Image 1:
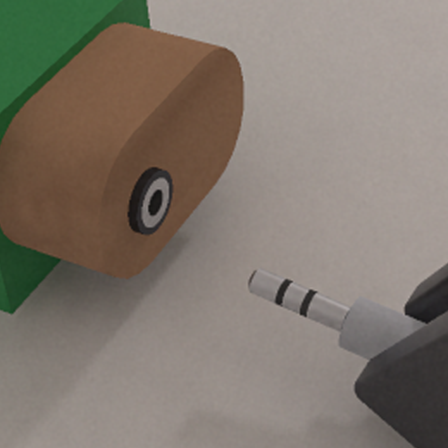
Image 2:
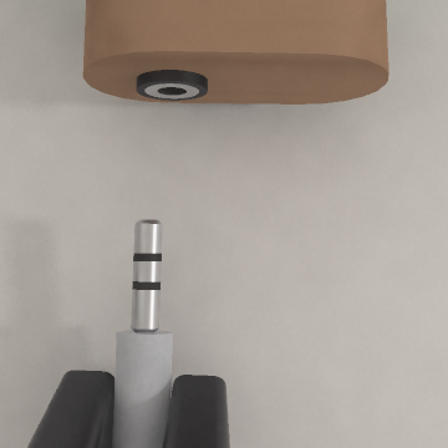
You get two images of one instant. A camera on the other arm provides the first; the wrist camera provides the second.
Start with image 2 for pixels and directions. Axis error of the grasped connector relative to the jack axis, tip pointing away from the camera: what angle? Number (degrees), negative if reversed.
-7
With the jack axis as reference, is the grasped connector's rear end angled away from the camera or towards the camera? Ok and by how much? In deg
away, 7°
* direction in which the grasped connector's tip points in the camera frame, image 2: [0.02, -0.99, 0.14]
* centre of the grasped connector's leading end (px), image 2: [148, 219]
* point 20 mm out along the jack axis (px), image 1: [291, 244]
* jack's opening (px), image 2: [172, 90]
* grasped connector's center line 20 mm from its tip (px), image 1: [394, 340]
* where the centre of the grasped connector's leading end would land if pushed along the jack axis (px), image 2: [151, 102]
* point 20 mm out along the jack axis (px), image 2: [169, 249]
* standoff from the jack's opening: 16 mm
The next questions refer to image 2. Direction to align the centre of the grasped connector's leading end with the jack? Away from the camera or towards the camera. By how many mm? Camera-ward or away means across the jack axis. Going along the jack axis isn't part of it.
towards, 5 mm
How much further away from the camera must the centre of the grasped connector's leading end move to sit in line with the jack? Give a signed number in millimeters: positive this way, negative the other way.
-5
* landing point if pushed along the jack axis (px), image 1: [149, 245]
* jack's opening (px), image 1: [155, 202]
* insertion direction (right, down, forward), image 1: [-0.89, -0.27, 0.36]
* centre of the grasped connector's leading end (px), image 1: [252, 278]
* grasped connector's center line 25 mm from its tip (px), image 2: [141, 423]
